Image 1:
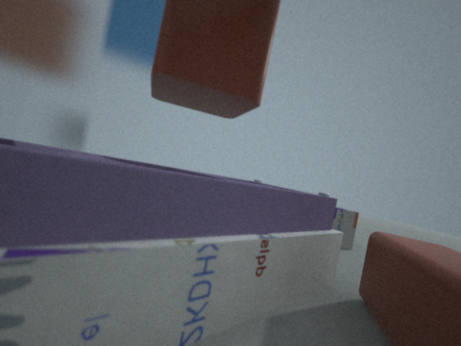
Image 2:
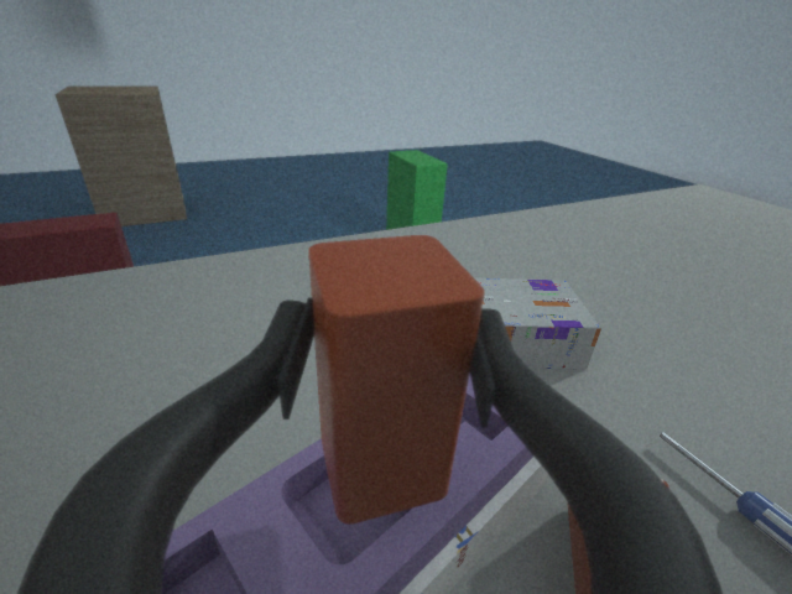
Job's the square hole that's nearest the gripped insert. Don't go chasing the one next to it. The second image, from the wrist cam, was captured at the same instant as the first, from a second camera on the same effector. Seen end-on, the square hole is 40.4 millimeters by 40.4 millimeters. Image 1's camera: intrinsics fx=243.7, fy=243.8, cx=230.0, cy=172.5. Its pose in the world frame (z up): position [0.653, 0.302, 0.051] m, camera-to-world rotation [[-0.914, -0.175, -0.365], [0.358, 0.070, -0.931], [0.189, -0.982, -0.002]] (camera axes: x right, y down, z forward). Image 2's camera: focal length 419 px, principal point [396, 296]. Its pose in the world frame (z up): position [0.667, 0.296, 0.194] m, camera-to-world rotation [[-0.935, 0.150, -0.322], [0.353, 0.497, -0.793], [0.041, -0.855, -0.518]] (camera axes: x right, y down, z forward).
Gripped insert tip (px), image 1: [200, 101]
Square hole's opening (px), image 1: [160, 167]
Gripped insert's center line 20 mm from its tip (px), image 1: [211, 47]
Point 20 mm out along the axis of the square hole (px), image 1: [170, 117]
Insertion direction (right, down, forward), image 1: [-0.19, 0.98, 0.00]
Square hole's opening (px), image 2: [349, 492]
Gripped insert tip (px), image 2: [381, 462]
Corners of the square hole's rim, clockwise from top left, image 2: [274, 487], [358, 432], [424, 497], [336, 574]
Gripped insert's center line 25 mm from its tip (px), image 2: [384, 408]
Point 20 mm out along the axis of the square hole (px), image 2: [348, 458]
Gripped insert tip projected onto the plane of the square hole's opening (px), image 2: [379, 510]
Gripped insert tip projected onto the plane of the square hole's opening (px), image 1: [187, 172]
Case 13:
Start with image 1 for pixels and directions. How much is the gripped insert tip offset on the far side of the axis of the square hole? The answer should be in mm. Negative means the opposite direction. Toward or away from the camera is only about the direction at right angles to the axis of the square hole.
-9
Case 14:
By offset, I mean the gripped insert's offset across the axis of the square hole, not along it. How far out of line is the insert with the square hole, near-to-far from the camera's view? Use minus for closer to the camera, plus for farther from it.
-9 mm
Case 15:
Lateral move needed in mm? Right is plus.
-10 mm
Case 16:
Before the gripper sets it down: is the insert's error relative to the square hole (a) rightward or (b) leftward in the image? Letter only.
a
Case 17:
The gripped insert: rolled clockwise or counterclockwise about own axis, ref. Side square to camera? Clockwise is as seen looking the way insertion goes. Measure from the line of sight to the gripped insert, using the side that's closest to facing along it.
Counterclockwise
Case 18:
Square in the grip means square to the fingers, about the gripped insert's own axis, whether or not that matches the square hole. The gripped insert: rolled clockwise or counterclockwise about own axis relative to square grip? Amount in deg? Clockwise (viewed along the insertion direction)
18.0 degrees counterclockwise
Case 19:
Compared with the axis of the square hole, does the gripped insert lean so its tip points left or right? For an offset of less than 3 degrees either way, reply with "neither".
neither
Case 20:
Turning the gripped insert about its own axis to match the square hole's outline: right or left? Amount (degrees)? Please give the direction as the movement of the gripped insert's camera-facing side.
25.2 degrees right
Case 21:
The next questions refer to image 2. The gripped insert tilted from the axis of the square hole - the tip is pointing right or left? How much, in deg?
0.3 degrees left
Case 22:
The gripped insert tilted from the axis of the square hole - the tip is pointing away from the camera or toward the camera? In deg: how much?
0.4 degrees away
